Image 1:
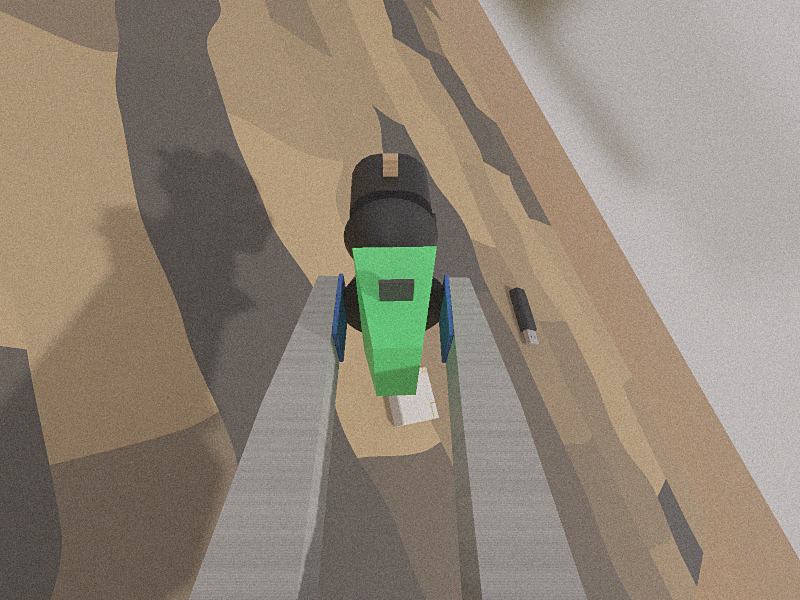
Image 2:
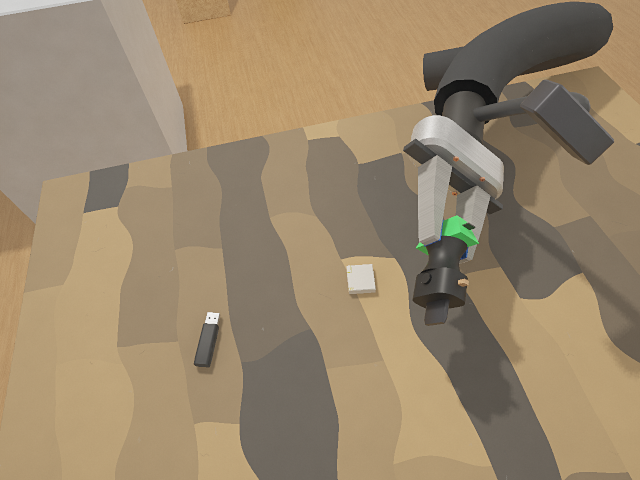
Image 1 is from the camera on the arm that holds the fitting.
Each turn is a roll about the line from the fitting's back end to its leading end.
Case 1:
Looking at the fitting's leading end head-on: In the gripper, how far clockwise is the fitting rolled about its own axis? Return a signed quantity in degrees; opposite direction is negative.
0
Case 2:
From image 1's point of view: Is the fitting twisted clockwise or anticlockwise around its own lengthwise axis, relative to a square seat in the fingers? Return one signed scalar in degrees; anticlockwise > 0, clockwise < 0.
0
